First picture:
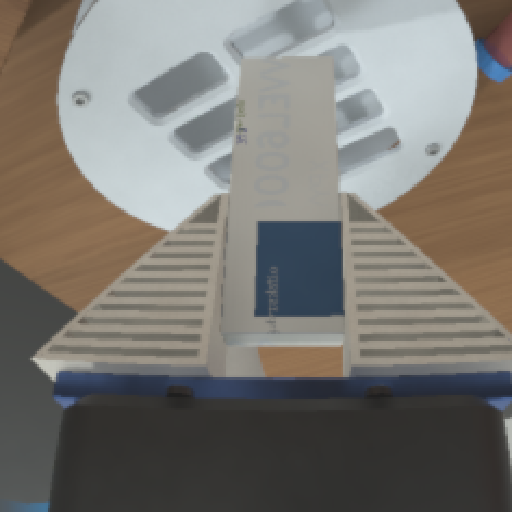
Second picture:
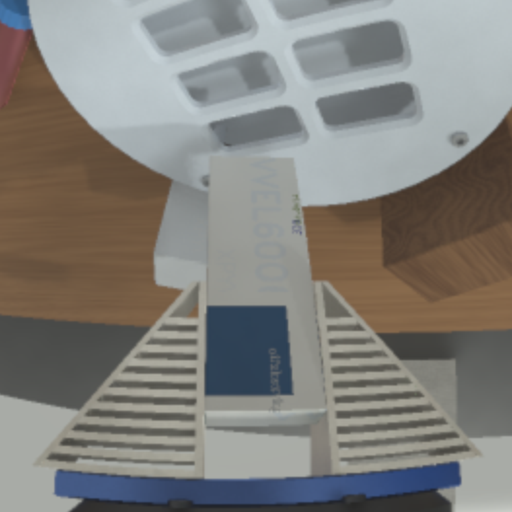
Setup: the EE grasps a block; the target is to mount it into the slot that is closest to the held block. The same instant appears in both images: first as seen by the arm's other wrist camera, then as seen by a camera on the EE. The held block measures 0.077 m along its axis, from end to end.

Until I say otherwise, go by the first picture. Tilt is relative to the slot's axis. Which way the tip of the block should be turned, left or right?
It should be turned to the left.
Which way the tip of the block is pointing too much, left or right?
It points too much to the right.
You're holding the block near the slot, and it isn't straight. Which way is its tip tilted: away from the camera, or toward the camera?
toward
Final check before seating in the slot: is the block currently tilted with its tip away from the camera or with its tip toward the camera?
It is tilted with its tip 6° toward the camera.
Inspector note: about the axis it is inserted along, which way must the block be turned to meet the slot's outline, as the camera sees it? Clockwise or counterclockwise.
counterclockwise
